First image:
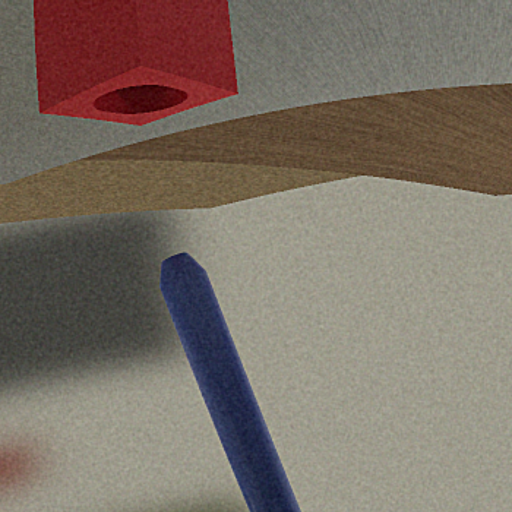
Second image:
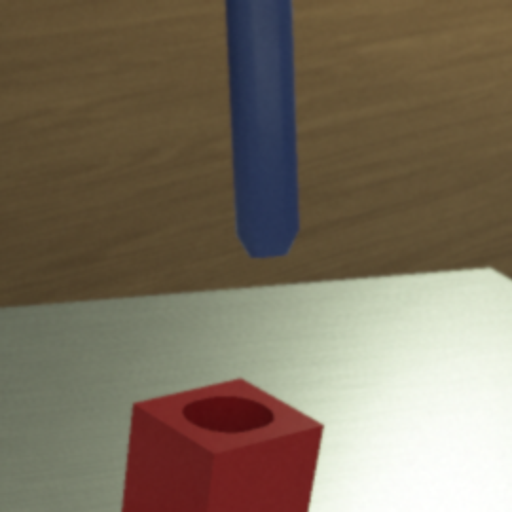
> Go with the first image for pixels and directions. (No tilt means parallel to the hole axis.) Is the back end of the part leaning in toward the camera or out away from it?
toward

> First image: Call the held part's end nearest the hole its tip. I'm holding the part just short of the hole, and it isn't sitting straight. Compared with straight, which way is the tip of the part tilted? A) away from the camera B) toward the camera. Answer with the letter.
A

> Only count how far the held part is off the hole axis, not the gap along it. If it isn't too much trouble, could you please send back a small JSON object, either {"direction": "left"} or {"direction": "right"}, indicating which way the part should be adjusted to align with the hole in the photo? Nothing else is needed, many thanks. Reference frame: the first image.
{"direction": "left"}

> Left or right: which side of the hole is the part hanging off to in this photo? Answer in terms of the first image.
right

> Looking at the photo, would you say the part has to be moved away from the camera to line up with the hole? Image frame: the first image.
No

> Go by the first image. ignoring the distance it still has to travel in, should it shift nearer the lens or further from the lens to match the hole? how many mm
nearer the lens, 3.3 mm

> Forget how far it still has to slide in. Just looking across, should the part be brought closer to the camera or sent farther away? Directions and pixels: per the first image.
closer

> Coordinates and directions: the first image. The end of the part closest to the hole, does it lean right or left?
It leans left.

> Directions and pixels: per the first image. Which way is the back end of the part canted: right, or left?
It's canted right.
